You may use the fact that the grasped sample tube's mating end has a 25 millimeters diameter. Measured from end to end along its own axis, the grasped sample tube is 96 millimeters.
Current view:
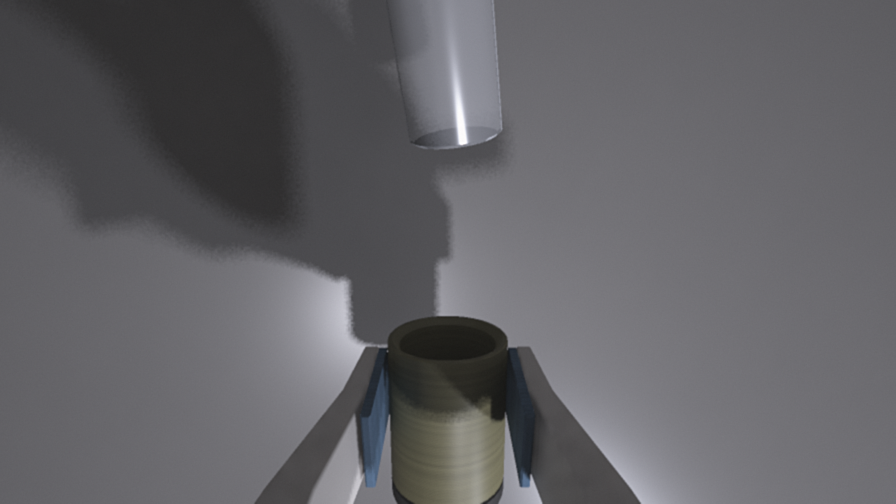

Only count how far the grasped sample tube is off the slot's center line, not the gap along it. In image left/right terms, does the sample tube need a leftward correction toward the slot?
Yes

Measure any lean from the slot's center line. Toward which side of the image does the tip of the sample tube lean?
Right

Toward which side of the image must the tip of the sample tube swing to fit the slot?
Left

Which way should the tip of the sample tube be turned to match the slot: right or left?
Left

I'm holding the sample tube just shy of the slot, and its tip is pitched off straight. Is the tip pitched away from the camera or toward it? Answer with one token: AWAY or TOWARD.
AWAY

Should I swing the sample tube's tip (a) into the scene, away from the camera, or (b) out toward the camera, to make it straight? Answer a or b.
b

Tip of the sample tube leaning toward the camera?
No

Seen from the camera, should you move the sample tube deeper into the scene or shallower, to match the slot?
Shallower

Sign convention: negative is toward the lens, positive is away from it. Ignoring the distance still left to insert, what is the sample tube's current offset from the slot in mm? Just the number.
2
